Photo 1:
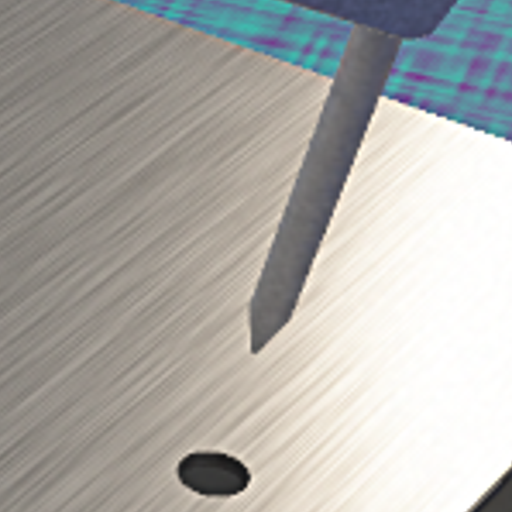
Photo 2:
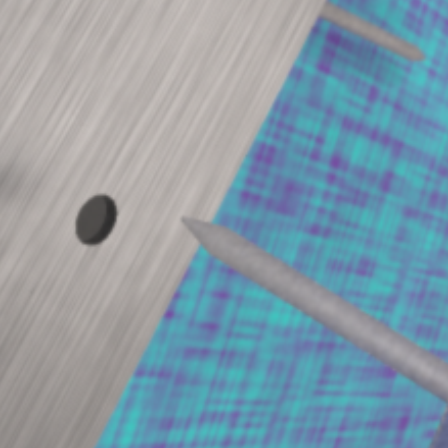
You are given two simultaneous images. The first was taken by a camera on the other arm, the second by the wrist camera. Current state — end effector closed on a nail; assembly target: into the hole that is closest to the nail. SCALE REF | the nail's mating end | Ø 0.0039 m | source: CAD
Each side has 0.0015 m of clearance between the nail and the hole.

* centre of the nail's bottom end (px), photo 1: (254, 351)
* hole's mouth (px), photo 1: (213, 473)
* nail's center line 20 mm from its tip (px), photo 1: (311, 204)
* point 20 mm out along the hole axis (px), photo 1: (245, 301)
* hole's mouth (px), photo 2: (96, 220)
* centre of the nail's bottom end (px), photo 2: (182, 218)
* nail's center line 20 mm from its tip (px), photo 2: (308, 296)
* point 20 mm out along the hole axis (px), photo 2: (214, 262)
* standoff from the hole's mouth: 12.3 mm
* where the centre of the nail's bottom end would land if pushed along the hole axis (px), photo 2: (111, 193)
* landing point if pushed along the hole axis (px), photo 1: (234, 454)

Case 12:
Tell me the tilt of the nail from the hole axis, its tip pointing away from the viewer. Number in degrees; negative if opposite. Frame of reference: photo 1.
14

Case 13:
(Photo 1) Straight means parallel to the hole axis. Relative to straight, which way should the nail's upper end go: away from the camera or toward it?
Its upper end should go away from the camera.

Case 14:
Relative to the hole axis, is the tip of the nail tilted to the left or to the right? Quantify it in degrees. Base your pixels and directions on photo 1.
7° left

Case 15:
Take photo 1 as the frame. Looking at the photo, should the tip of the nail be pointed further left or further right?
It should be pointed further right.

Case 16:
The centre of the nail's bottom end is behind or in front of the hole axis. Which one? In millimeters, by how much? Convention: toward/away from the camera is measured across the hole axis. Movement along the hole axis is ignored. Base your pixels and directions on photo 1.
3.5 mm behind

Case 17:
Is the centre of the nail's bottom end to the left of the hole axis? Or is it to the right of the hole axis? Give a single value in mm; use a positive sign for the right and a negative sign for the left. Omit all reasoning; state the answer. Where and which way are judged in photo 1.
1.6

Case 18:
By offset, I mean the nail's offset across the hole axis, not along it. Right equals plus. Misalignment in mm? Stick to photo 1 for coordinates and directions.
1.6 mm

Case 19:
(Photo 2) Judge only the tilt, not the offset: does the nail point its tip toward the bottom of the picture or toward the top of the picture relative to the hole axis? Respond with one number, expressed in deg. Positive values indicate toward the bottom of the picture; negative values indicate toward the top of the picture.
-11

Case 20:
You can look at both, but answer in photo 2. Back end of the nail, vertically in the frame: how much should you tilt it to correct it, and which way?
11°, up
